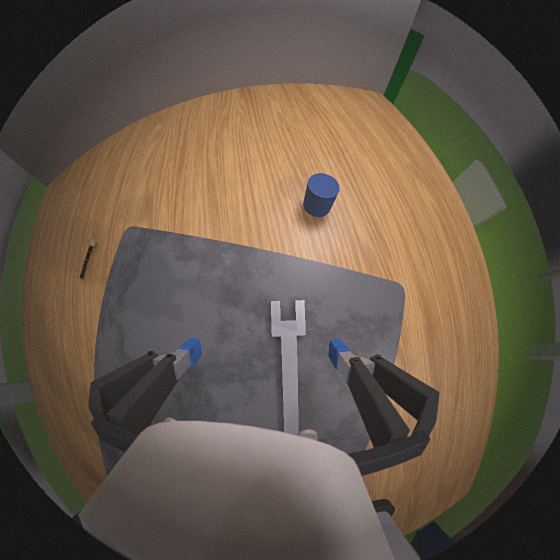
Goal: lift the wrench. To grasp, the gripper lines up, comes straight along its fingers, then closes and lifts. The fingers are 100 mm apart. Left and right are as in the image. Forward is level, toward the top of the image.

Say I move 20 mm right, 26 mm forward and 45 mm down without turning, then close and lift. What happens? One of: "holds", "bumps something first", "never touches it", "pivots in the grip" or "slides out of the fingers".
holds

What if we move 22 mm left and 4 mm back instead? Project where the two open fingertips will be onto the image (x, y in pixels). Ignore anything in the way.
(177, 349) and (300, 355)

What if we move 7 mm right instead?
(209, 348) and (337, 348)
